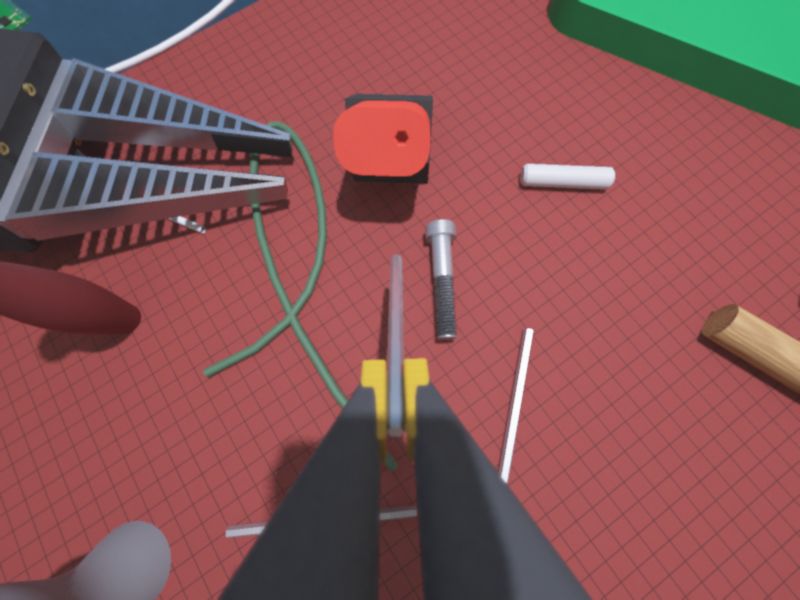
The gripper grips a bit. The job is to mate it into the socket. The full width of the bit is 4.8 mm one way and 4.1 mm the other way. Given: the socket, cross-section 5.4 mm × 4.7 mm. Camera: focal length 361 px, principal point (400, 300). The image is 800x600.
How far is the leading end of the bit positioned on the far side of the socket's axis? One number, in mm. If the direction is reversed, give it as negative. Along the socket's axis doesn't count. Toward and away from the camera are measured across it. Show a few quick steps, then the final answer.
Tip at (396, 258), socket at (401, 138)
Gap along the axis ≈ 23.2 mm
Pushed straight in, it lands at (399, 237)
Its miss has a component of 95.6 px away from the camera
Scale that way ≈ 2.26 px/mm
Offset = 95.6 / 2.26 = 42.3 mm
Answer: 42.3
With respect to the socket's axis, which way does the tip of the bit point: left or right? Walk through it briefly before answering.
Tip at (396, 258)
50 mm back along its center line: (395, 337)
If it were straight, that would be at (383, 331)
The difference has a component of 13.2 px right
At about 3.27 px/mm, that's 13.2 / 3.27 = 4.0 mm
Its rear end leans asin(4.0 / 50) = 5° that way, so its tip points left
Answer: Left
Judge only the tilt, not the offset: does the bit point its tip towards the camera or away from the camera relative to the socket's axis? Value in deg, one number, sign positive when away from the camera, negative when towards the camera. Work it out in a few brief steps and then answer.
Tip at (396, 258)
50 mm back along its center line: (395, 337)
If it were straight, that would be at (383, 331)
The difference has a component of 3.2 px away from the camera
At about 2.58 px/mm, that's 3.2 / 2.58 = 1.2 mm
Its rear end leans asin(1.2 / 50) = 1° that way, so its tip points towards the camera
Answer: -1
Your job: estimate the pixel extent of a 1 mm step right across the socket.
2.5
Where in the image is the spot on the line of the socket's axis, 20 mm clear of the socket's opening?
(397, 147)
